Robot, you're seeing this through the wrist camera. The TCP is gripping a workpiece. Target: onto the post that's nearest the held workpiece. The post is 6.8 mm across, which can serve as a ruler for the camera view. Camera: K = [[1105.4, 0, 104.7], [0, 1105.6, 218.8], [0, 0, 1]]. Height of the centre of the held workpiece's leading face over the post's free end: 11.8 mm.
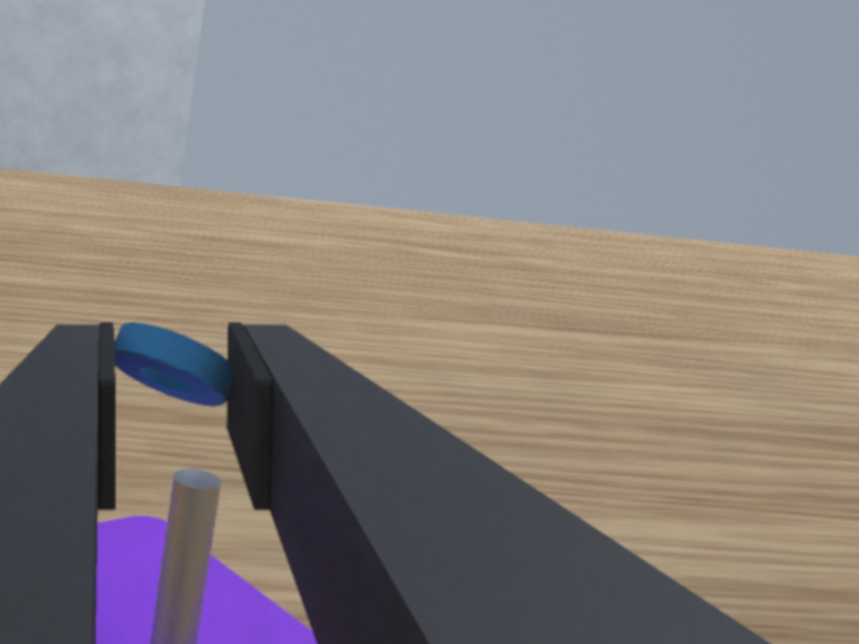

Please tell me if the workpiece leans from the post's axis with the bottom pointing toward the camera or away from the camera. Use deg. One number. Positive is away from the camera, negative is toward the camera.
-33
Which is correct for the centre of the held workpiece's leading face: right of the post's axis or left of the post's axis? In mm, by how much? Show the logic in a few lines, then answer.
Bottom at (166, 380), post at (197, 478)
Gap along the axis ≈ 11.8 mm
Pushed straight on, it lands at (155, 455)
Its miss has a component of 44.6 px left
Scale that way ≈ 6.88 px/mm
Offset = 44.6 / 6.88 = 6.5 mm
=> left, 6.5 mm
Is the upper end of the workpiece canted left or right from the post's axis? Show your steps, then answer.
Bottom at (166, 380)
10 mm back along its center line: (190, 319)
If it were straight, that would be at (175, 315)
The difference has a component of 15.3 px right
At about 6.8 px/mm, that's 15.3 / 6.8 = 2.2 mm
Its upper end leans asin(2.2 / 10) = 13° that way, so its bottom points left
=> right
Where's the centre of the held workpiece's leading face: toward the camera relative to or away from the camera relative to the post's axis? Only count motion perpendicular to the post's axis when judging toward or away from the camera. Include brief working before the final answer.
Bottom at (166, 380), post at (197, 478)
Gap along the axis ≈ 11.8 mm
Pushed straight on, it lands at (155, 455)
Its miss has a component of 16.3 px away from the camera
Scale that way ≈ 2.72 px/mm
Offset = 16.3 / 2.72 = 6.0 mm
=> away
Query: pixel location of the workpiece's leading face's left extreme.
(108, 357)
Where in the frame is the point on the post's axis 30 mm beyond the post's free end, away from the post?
(226, 276)
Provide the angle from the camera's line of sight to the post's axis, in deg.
67°
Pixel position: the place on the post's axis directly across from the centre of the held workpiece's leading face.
(208, 400)
